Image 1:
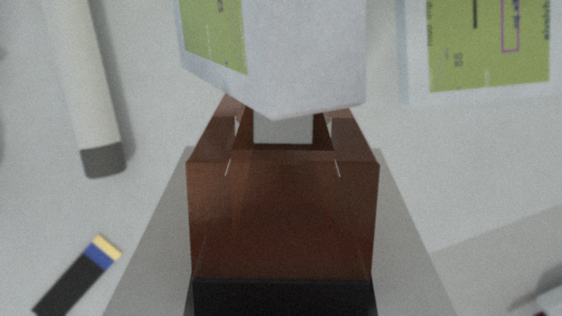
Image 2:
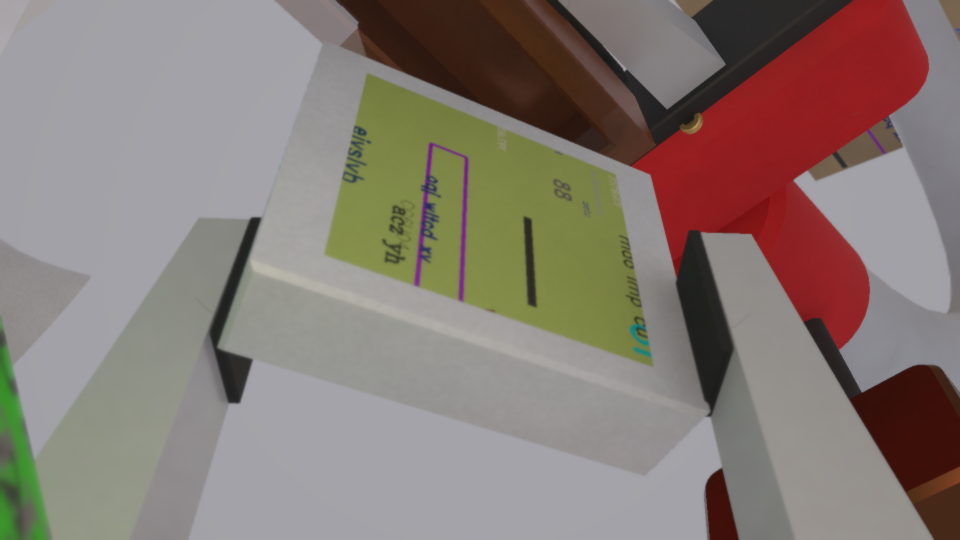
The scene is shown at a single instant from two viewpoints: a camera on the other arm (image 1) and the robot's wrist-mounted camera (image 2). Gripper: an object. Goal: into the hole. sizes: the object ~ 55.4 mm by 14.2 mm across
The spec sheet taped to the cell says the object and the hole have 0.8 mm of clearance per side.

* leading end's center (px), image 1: (250, 83)
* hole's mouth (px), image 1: (283, 104)
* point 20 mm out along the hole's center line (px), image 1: (284, 2)
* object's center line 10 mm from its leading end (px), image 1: (246, 26)
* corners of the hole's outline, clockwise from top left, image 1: (253, 79), (314, 80), (335, 149), (230, 147)
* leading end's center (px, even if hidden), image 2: (477, 144)
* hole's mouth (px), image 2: (461, 62)
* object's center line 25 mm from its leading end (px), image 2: (475, 243)
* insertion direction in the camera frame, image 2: [-0.05, -0.62, 0.79]
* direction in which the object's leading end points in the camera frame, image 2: [0.01, -0.66, 0.75]
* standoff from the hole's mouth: 6 mm
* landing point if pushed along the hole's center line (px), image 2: (475, 125)
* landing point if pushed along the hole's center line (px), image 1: (251, 116)
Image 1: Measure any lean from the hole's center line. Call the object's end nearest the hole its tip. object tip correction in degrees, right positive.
-4
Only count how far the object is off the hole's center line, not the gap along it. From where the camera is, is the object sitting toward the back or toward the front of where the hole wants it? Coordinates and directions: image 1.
front
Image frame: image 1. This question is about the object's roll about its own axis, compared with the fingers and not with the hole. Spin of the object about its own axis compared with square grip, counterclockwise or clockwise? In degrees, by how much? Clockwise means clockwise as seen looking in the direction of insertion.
23° clockwise
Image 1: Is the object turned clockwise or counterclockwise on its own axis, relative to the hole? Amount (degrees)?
23° counterclockwise
